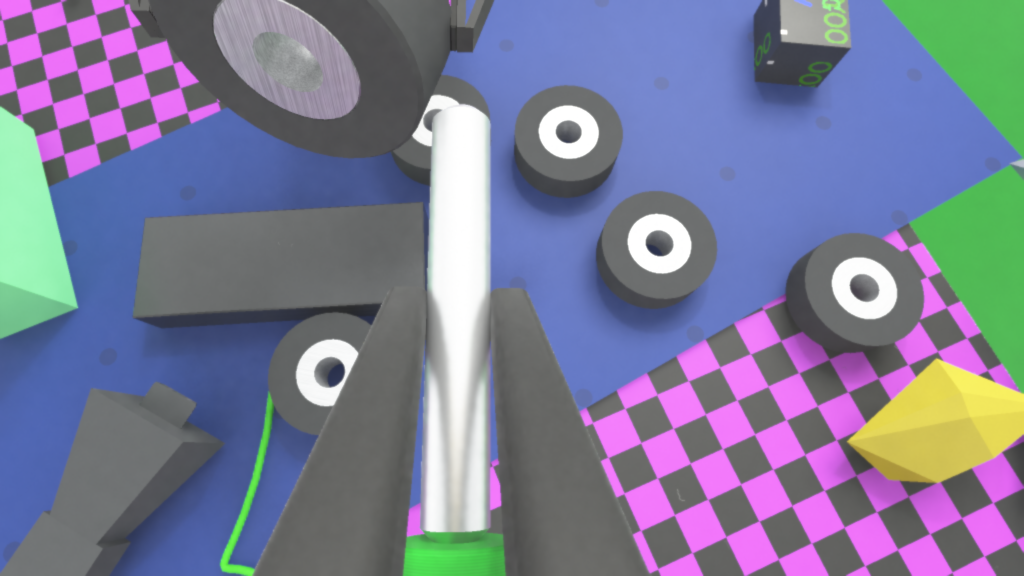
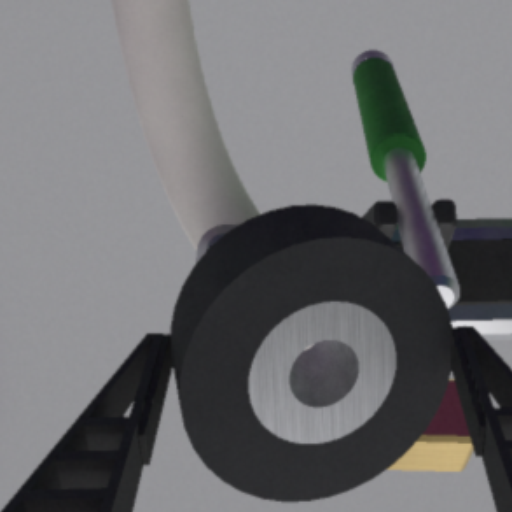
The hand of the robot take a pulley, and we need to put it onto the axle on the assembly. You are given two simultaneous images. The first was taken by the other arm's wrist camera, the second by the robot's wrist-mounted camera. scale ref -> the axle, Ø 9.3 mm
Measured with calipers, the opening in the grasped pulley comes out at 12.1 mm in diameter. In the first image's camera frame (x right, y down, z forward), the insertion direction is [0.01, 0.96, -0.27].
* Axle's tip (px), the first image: [461, 115]
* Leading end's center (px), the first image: [288, 63]
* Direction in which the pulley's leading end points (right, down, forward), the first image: [-0.25, 0.85, -0.46]
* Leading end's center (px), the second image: [296, 323]
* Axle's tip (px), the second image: [439, 298]
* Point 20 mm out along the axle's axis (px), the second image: [460, 369]
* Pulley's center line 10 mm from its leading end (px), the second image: [311, 350]
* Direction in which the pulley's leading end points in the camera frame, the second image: [-0.29, -0.19, 0.94]
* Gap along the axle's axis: 11.0 mm
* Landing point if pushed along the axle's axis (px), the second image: [297, 286]
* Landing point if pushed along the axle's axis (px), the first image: [281, 121]
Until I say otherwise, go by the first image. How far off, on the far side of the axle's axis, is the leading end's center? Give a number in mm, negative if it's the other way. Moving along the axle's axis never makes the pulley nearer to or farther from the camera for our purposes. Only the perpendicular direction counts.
8.7
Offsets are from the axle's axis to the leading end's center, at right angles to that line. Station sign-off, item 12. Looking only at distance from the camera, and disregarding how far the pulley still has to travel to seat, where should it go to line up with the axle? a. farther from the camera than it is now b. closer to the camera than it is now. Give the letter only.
b
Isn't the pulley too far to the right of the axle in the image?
No
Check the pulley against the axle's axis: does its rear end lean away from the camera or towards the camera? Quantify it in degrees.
8° away
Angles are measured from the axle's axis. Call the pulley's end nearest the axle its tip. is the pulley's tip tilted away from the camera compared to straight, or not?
no
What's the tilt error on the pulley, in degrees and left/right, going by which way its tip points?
18° left
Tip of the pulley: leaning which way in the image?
Left
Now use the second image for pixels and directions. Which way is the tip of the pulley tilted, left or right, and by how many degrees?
Left, 17 degrees
